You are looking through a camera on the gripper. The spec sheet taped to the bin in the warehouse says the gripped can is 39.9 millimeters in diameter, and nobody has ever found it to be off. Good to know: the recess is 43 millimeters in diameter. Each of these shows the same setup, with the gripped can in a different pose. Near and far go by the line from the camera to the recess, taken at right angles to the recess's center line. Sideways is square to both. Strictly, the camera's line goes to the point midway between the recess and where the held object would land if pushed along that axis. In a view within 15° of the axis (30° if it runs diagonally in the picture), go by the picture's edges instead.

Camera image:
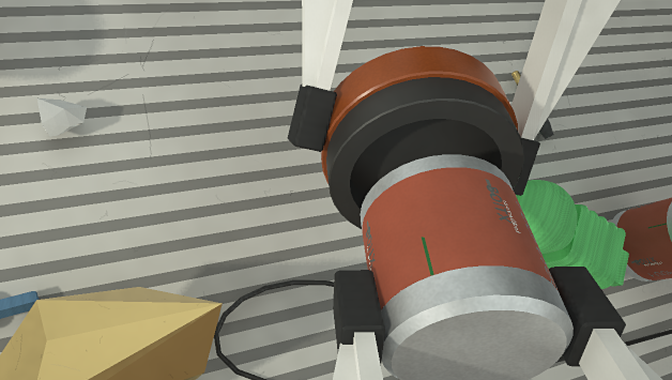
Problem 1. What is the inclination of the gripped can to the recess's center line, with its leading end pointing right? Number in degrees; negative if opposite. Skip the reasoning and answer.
0

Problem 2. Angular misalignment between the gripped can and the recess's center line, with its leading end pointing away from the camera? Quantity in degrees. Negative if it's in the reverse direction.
0

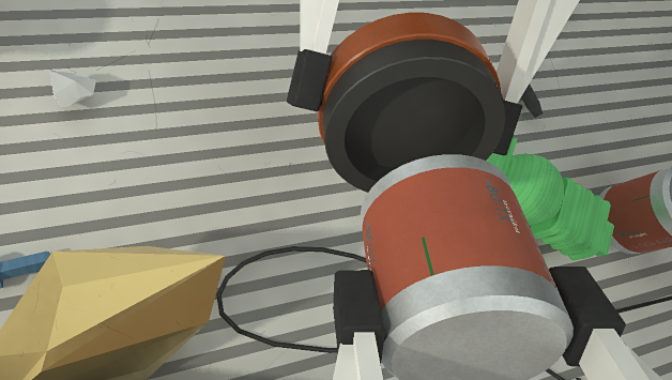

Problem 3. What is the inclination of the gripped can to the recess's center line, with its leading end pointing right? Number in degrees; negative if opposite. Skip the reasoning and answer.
0

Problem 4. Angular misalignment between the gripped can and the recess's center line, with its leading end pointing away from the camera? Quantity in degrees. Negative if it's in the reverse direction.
0

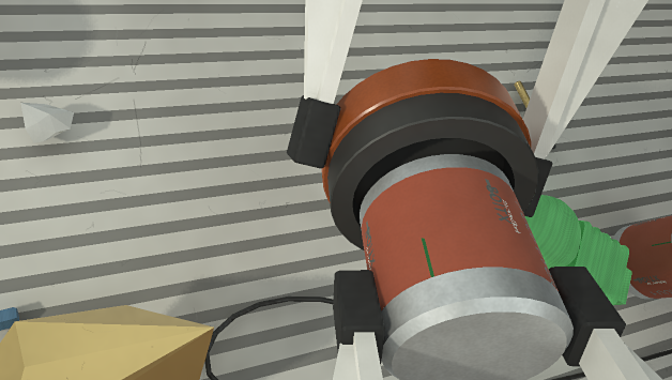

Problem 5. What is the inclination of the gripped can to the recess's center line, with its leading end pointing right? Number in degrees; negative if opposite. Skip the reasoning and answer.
0

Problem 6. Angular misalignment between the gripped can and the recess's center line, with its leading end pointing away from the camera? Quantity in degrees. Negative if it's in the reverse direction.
-1

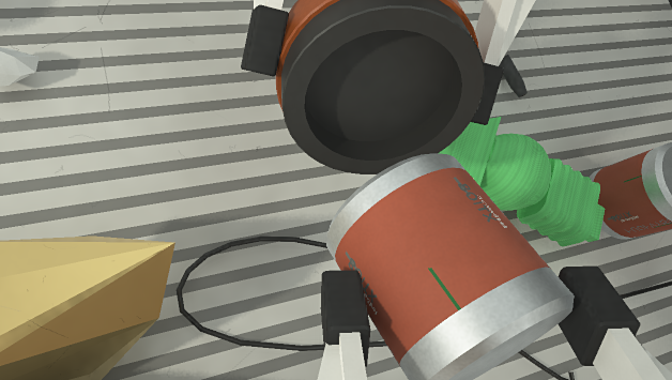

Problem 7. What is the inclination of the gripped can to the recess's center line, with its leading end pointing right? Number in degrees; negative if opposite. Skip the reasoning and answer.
-20

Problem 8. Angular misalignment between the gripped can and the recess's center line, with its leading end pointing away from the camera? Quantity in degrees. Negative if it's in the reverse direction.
-18

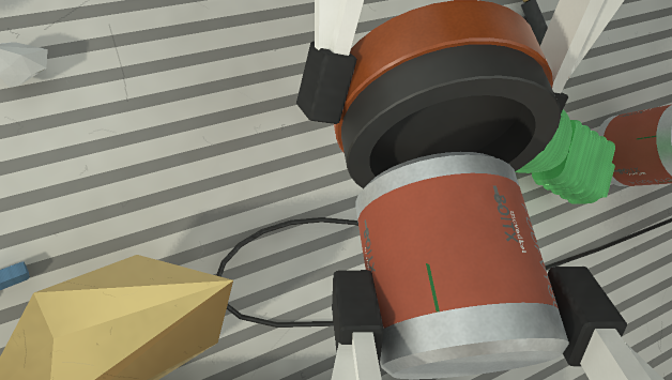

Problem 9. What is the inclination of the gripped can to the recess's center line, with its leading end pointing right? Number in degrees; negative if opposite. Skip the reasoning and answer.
2

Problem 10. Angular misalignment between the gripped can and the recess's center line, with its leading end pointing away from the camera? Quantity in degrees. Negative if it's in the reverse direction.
-4

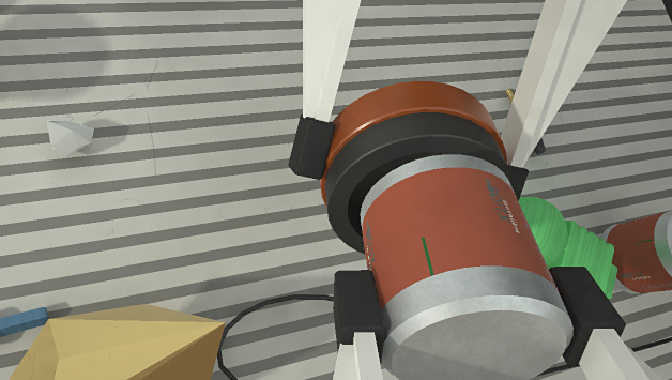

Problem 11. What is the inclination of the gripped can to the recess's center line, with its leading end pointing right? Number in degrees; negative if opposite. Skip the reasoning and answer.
0

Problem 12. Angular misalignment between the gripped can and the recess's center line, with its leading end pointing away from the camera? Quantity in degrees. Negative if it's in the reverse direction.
0

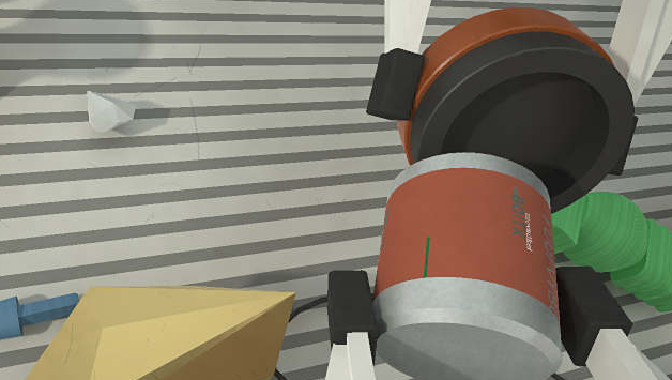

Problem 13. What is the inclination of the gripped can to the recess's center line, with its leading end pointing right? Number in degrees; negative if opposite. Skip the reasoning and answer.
20

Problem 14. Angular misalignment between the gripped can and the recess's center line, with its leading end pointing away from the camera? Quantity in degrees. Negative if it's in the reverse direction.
-5

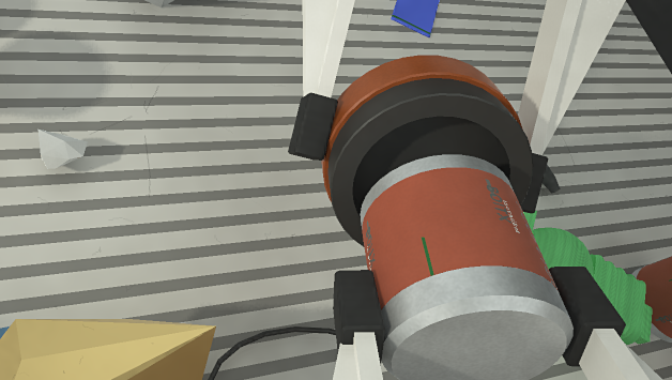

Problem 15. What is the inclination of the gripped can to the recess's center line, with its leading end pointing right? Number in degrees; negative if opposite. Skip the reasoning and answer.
4

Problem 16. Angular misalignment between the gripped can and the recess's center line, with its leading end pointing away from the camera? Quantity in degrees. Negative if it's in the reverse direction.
-10
